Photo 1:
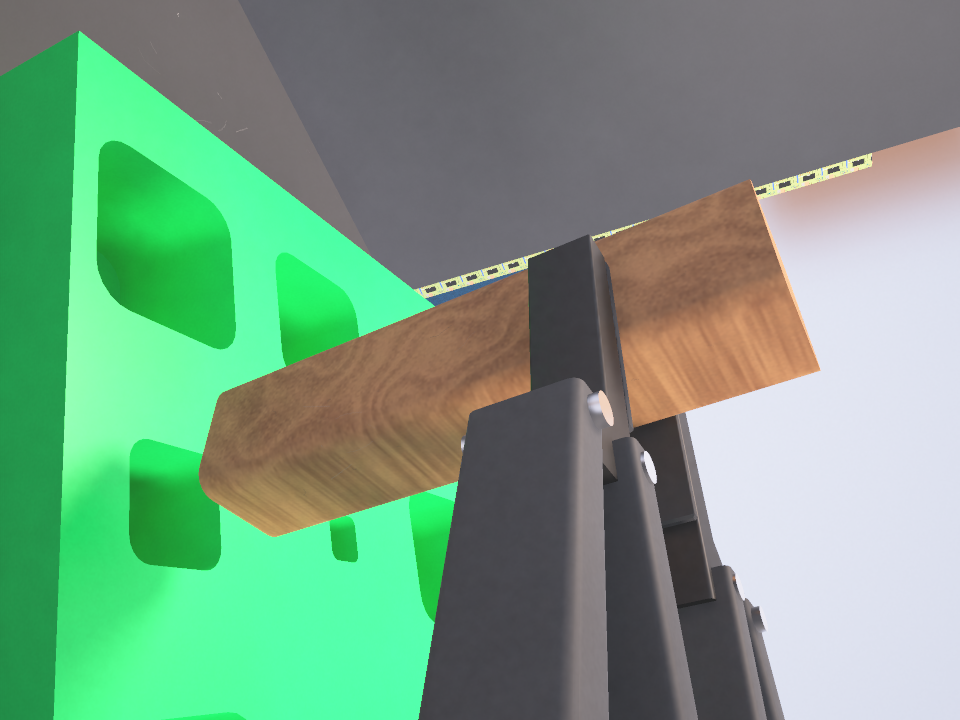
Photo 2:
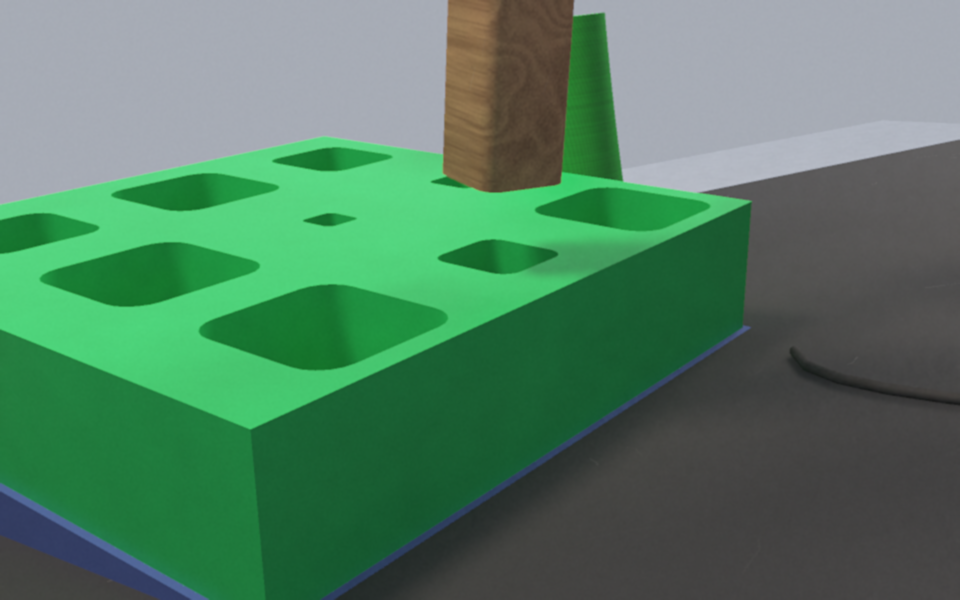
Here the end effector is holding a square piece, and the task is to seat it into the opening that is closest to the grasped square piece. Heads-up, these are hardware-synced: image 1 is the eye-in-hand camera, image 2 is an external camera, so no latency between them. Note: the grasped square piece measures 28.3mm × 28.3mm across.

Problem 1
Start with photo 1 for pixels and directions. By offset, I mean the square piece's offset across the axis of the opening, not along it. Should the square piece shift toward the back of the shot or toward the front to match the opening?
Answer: Toward the back
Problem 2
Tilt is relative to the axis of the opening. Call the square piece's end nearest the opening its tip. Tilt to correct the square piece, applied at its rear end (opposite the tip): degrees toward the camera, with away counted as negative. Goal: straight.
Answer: -4°
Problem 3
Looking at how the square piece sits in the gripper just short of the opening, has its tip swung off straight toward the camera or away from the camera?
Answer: Its tip has swung 4° away from the camera.
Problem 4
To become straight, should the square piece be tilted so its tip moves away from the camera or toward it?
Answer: It should be tilted so its tip moves toward the camera.
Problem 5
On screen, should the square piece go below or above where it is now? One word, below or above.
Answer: below
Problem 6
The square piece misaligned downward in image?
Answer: No
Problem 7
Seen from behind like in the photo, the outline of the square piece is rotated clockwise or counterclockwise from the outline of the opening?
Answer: clockwise
